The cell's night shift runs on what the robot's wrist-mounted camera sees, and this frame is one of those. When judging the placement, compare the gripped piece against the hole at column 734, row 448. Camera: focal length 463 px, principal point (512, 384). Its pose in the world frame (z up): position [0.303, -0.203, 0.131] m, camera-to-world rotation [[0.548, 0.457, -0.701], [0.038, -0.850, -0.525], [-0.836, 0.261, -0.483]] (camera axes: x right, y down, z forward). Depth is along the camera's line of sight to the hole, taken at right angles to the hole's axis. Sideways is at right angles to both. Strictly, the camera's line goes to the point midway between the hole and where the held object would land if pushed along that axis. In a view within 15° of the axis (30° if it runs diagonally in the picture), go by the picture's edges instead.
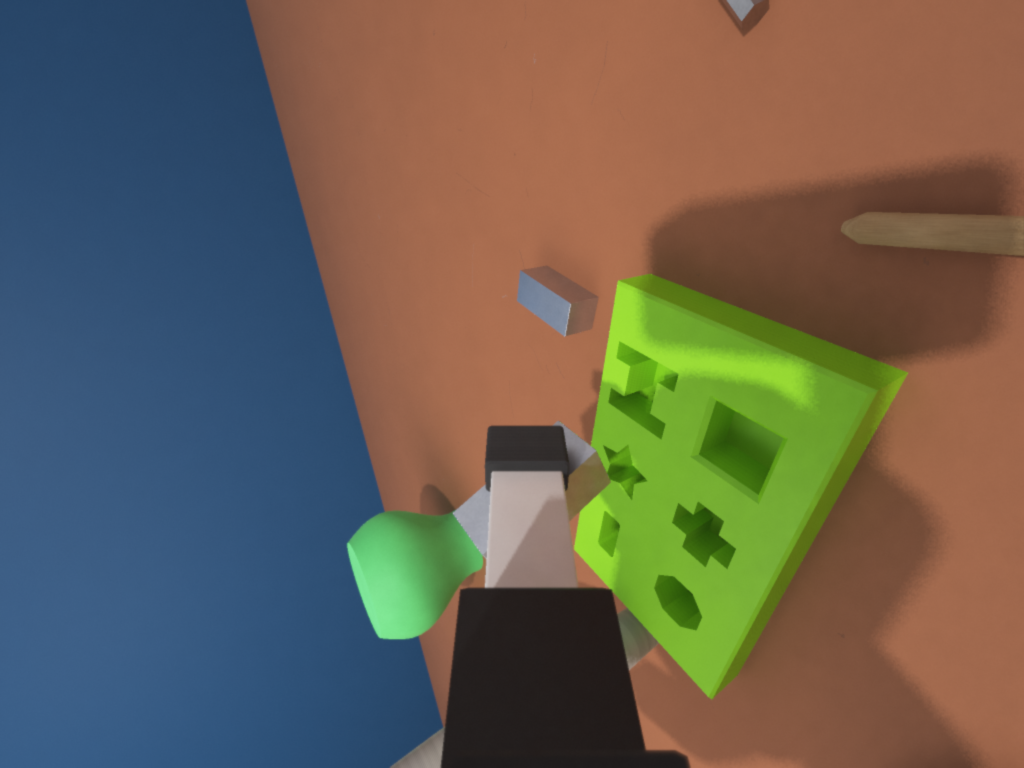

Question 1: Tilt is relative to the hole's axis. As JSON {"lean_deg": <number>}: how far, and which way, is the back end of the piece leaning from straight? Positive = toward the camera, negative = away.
{"lean_deg": -23}
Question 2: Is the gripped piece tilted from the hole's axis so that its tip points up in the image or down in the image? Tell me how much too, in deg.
Up, 16°
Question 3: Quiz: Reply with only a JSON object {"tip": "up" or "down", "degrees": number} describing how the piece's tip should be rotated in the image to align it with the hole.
{"tip": "down", "degrees": 16}
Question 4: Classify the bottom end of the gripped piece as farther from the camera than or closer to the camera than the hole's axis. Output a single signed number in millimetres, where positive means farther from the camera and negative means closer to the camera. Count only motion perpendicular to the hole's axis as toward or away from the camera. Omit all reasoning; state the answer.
+5
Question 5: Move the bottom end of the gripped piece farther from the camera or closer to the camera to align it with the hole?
Closer
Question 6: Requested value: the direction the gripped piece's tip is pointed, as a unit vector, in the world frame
[-0.01, 0.47, -0.88]
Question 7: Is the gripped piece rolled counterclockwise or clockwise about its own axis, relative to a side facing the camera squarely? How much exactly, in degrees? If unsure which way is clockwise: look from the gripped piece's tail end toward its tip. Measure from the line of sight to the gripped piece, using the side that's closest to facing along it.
Counterclockwise, 35°
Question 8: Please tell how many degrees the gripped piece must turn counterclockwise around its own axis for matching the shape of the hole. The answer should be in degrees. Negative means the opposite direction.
-2
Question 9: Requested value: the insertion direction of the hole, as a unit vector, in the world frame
[0.00, 0.00, -1.00]
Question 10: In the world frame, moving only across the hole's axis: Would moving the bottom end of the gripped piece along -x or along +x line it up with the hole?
+x
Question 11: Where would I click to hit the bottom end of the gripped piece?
(584, 450)
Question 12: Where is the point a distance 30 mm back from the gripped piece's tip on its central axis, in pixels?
(498, 529)
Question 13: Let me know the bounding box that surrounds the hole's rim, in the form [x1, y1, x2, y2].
[695, 401, 780, 497]
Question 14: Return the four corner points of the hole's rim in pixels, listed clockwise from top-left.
(713, 401), (780, 440), (755, 497), (695, 456)
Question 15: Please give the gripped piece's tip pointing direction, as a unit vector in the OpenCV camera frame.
[0.75, -0.63, 0.19]
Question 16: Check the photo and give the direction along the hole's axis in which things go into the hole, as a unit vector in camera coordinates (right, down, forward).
[0.84, -0.26, 0.48]
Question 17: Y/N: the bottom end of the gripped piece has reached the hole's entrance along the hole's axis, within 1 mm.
No
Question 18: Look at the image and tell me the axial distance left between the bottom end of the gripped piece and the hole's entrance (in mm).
44 mm
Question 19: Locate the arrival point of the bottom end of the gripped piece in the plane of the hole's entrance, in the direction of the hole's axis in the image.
(691, 404)
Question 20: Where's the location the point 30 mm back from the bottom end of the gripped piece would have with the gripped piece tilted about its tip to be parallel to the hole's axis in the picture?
(487, 493)
